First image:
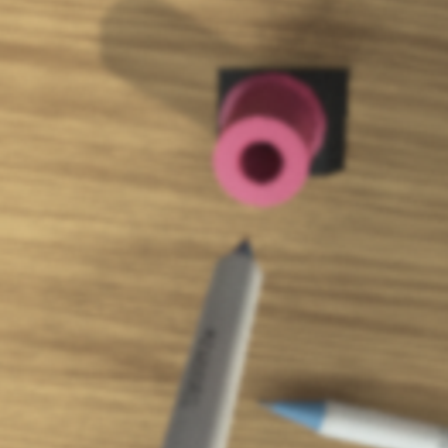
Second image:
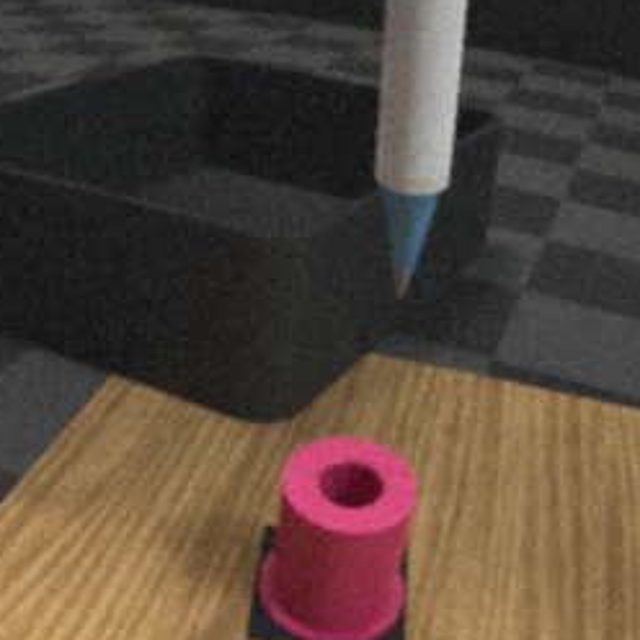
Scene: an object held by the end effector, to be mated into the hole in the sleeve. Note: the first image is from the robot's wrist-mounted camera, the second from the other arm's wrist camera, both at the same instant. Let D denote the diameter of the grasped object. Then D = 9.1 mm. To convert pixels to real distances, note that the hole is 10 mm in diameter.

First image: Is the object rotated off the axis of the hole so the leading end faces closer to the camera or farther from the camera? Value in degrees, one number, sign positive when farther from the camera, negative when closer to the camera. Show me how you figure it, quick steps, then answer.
If it were straight, the object would be seen about 26° from end-on
It's seen about 23° from end-on
Its tail end leans 26 - 23 = 3° closer to the camera, so its leading end points farther from the camera
Answer: 3
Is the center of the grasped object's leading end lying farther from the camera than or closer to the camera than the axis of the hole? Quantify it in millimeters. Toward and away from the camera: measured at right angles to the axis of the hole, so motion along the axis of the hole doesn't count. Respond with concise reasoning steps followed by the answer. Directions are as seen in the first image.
The first image: leading end at (246, 239), hole at (260, 162)
The second image: leading end at (399, 295), hole at (350, 483)
Let g be the gap along the axis, d the offset away from the first image's camera, and s the offset to the right in the first image
s ≈ 1.5 mm
In the first image it looks 15.3 mm out along the axis: 0.38 g + 0.92 d - 0.01 s = 15.3
In the second image it looks 25.6 mm out along the axis: 0.72 g - 0.12 d + 0.68 s = 25.6
Solving: g = 34.5 mm, d = 2.4 mm
Answer: Farther, 2.4 mm
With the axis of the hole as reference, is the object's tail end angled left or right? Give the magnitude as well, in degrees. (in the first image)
0°
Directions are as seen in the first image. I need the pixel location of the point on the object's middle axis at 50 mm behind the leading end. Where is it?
(216, 354)
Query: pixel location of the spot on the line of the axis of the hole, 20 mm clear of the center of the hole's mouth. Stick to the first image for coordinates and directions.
(250, 198)
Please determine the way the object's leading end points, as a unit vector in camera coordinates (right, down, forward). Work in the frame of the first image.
[0.04, -0.49, 0.87]
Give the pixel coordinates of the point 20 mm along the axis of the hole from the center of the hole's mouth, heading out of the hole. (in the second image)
(366, 381)
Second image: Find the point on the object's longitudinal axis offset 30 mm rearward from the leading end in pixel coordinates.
(419, 85)
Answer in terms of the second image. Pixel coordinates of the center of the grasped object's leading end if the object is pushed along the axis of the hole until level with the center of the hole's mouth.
(367, 481)
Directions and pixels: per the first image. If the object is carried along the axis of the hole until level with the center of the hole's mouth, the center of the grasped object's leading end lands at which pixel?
(264, 173)
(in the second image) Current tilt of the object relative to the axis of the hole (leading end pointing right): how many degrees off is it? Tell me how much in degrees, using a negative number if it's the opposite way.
2
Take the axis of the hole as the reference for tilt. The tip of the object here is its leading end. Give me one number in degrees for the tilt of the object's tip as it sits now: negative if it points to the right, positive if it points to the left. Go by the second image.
-2°
